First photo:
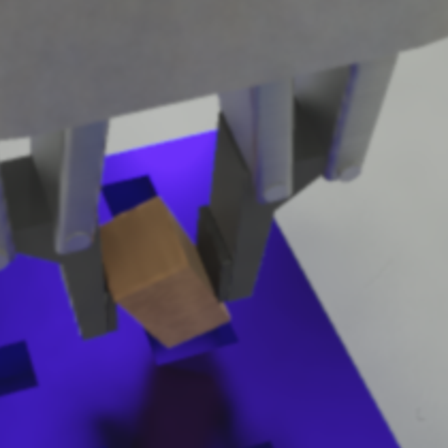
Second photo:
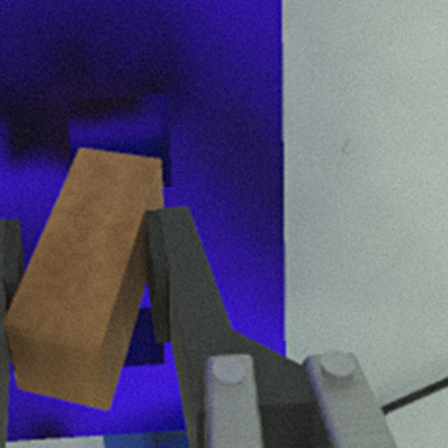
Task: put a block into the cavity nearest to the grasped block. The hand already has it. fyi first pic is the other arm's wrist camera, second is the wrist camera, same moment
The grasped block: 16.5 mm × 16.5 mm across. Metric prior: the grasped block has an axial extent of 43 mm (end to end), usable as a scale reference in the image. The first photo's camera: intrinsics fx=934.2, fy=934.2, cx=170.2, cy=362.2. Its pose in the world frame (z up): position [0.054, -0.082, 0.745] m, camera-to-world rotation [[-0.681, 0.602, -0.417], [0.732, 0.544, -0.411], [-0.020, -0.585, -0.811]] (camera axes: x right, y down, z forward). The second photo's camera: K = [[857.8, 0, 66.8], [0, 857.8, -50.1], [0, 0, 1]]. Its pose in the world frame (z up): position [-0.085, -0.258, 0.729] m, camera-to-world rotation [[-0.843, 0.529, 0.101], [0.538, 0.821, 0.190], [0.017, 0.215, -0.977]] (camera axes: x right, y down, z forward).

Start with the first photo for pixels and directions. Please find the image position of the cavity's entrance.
(185, 321)
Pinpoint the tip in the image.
(188, 304)
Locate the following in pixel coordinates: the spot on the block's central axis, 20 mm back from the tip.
(166, 280)
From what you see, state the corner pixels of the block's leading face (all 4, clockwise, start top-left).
(149, 291), (204, 265), (227, 319), (171, 344)
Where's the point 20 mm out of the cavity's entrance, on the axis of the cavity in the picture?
(184, 268)
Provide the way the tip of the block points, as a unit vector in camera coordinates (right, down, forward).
[0.26, 0.21, 0.94]
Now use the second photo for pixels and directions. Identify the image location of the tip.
(123, 181)
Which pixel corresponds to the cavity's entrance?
(120, 143)
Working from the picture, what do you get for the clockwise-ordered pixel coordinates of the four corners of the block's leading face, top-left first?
(85, 148), (157, 159), (161, 213), (92, 201)
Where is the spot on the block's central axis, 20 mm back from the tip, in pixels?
(95, 258)
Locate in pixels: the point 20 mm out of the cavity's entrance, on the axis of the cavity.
(128, 189)
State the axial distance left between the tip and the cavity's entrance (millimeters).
10.4
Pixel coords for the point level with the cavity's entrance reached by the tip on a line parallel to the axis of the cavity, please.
(119, 158)
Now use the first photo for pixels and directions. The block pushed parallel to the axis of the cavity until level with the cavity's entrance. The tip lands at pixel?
(188, 331)
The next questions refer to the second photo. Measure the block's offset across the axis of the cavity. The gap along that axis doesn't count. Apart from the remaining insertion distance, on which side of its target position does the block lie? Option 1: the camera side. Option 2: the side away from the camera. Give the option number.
2
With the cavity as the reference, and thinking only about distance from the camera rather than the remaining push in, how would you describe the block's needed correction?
Closer to the camera
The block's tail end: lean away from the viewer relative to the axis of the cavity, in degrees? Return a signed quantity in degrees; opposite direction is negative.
16
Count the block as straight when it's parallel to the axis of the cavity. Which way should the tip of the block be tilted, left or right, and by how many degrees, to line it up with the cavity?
Left, 22 degrees
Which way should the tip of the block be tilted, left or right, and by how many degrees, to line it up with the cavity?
Left, 22 degrees
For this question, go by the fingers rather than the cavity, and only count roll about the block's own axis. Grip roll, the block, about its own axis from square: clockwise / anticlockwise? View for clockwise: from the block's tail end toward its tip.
Anticlockwise
